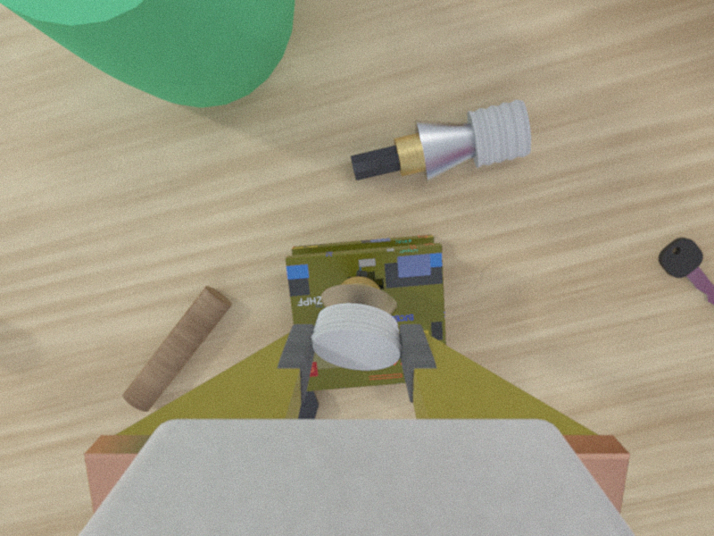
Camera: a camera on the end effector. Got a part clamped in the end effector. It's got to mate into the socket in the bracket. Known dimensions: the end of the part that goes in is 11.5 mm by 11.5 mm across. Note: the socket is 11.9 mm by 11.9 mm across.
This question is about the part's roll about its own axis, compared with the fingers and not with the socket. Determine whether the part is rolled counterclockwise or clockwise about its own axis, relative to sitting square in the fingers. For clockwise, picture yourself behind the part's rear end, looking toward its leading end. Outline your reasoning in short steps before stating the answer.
Across its leading end, its midline runs from (347,281) to (372,284)
Square in the fingers, that would run from (347,283) to (372,283)
So it's rolled about 8° clockwise
So: clockwise
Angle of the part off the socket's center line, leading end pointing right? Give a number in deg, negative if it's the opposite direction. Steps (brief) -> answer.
Leading end at (360,283)
50 mm back along its center line: (358,316)
If it were straight, that would be at (361,324)
The difference has a component of 3.0 px left
At about 2.97 px/mm, that's 3.0 / 2.97 = 1.0 mm
Its rear end leans asin(1.0 / 50) = 1° that way, so its leading end points right
So: 1
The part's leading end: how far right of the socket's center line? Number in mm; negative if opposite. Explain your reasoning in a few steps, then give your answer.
Leading end at (360,283), socket at (369,285)
Gap along the axis ≈ 2.0 mm
Pushed straight in, it lands at (360,281)
Its miss has a component of 9.5 px left
Scale that way ≈ 2.23 px/mm
Offset = 9.5 / 2.23 = 4.3 mm
So: -4.3
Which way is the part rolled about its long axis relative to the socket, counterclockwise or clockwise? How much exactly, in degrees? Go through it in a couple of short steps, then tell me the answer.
Across its leading end, its midline runs from (347,281) to (372,284)
Matched to the socket, that would run from (347,284) to (372,282)
So it's rolled about 13° clockwise
So: 13° clockwise
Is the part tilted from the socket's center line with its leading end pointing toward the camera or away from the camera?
away
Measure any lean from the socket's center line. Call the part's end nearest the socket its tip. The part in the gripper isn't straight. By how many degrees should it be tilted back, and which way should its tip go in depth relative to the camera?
3°, tip toward the camera
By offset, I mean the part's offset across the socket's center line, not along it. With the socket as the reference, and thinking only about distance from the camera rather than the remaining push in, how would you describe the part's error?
Closer to the camera than the target
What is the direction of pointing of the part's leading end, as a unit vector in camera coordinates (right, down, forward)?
[0.02, -0.19, 0.98]
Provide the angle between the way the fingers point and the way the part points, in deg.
3
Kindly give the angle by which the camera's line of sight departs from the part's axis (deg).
13
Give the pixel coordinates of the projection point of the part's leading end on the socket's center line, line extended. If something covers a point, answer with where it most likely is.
(370,286)
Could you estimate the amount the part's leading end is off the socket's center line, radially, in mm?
4.6
